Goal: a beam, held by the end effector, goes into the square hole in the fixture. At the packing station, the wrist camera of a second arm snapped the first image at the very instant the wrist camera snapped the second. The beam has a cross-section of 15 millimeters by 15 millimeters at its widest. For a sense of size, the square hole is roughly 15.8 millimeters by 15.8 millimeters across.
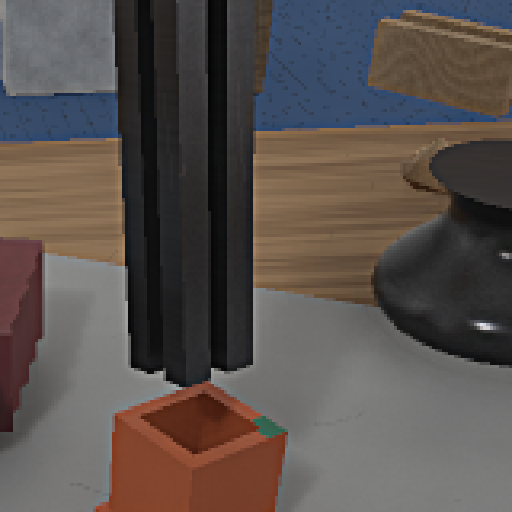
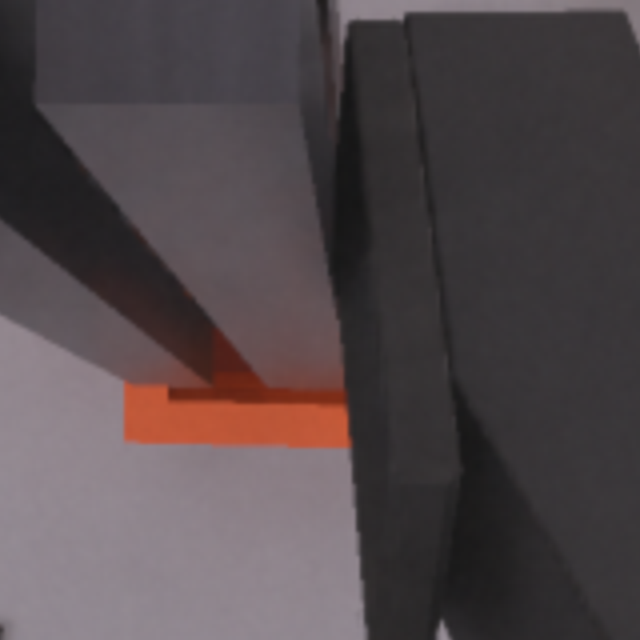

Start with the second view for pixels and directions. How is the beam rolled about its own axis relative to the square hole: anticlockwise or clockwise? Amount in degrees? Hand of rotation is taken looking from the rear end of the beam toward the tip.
0 degrees
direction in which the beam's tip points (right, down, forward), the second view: [0.14, 0.18, 0.97]
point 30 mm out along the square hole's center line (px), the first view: [216, 264]
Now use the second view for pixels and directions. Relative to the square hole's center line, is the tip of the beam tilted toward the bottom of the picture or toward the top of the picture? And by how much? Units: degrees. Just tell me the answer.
10 degrees down
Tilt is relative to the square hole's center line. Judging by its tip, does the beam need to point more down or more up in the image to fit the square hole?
up
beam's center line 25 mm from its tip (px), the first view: [187, 220]
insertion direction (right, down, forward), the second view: [0.15, 0.01, 0.99]
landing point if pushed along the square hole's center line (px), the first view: [185, 420]
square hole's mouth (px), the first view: [199, 422]
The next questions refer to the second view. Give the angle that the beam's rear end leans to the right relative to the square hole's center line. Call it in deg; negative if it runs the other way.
+1
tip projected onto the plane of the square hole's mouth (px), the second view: [251, 269]
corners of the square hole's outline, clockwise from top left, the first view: [138, 416], [204, 391], [262, 428], [194, 455]
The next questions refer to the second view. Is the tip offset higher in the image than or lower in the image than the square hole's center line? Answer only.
higher
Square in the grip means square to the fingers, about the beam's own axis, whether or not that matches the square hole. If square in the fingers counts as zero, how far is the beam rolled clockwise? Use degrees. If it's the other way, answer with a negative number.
+1
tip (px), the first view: [190, 365]
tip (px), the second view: [241, 280]
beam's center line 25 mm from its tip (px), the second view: [219, 241]
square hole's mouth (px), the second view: [272, 298]
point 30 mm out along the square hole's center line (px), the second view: [248, 338]
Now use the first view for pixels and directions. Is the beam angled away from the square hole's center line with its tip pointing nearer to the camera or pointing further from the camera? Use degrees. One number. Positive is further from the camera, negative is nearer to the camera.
-8
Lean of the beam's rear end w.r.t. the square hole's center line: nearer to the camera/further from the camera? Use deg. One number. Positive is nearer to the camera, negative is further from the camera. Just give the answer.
-8
